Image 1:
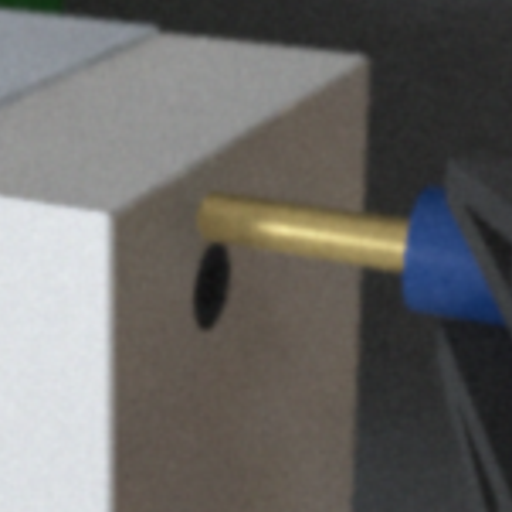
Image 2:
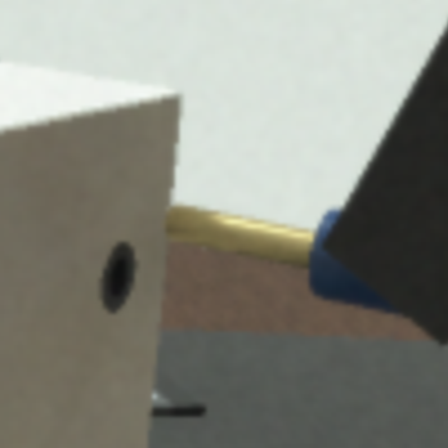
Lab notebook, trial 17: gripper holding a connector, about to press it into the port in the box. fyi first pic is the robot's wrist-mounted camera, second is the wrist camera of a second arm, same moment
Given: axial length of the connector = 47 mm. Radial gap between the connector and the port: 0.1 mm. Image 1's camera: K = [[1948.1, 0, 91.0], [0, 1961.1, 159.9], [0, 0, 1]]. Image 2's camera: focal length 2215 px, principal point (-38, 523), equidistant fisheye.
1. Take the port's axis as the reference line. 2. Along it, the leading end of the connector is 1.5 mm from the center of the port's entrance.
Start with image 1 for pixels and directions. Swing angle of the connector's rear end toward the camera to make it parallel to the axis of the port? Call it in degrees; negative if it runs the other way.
0
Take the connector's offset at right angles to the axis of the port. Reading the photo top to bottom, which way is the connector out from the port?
Toward the top
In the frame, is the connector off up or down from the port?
up
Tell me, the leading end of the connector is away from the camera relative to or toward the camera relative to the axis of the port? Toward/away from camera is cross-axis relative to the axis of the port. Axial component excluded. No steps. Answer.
Toward
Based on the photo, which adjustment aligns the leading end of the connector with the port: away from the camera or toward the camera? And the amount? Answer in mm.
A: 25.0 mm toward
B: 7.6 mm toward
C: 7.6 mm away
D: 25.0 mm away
C
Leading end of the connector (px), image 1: (203, 214)
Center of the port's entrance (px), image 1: (211, 285)
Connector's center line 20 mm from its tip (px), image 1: (448, 252)
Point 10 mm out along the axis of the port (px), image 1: (325, 305)
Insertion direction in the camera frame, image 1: [-0.89, -0.13, 0.44]
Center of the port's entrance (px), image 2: (118, 277)
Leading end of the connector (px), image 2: (169, 221)
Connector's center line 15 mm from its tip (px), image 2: (300, 247)
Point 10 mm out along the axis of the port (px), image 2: (205, 296)
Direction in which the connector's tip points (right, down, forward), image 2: [-0.85, -0.24, 0.47]
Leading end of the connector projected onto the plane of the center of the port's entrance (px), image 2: (157, 218)
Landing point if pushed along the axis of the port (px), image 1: (186, 211)
